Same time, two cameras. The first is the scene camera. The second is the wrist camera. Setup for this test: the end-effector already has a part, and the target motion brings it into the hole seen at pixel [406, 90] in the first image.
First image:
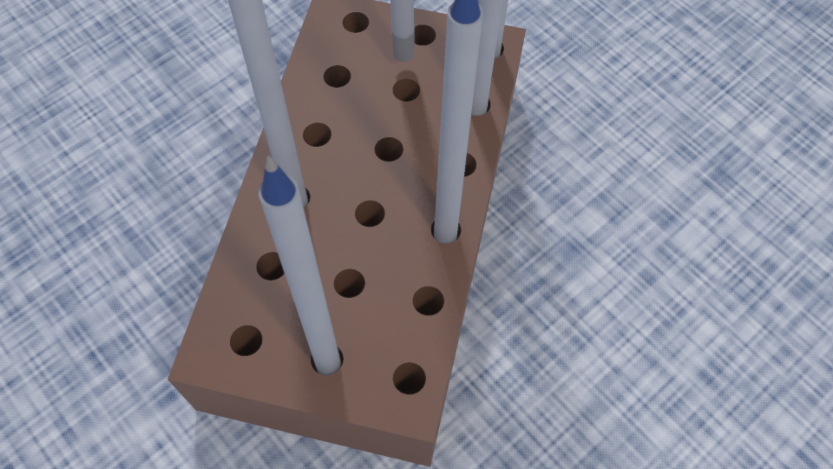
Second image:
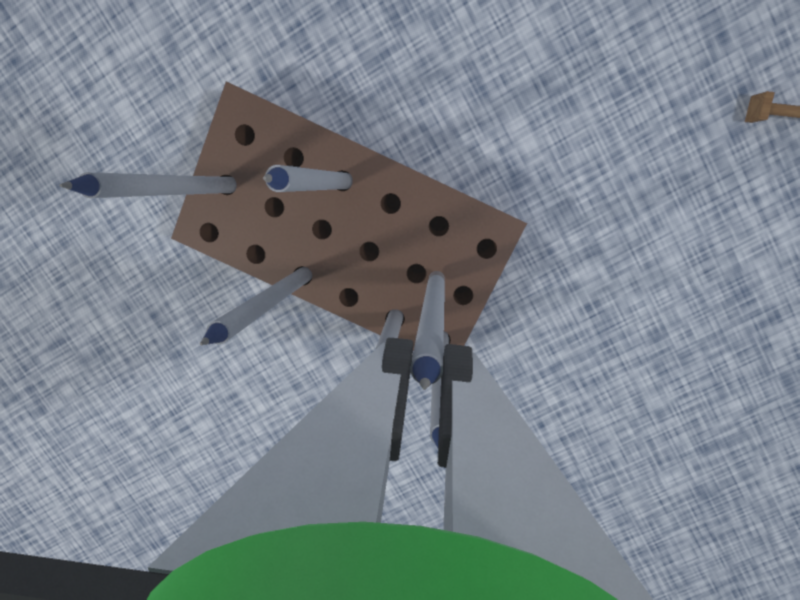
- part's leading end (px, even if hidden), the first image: (403,54)
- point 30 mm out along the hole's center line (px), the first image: (406,35)
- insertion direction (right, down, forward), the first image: [-0.01, 0.45, 0.90]
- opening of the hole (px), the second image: (416,273)
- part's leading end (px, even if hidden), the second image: (436,278)
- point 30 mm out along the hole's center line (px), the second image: (413,284)
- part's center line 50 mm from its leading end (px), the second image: (434,298)
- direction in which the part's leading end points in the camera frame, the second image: [0.09, -0.20, 0.98]
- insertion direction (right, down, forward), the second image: [0.07, -0.22, 0.97]
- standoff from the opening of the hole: 7.2 mm
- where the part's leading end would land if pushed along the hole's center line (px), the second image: (436,275)
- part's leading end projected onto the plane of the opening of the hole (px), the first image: (403,67)

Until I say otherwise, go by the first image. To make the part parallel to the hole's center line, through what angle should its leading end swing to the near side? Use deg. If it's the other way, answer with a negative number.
+1.0

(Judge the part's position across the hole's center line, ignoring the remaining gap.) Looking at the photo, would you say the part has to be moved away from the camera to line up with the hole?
No

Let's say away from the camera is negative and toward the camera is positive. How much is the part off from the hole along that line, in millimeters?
-10.3 mm

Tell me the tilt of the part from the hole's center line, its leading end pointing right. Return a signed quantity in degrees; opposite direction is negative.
+0.9
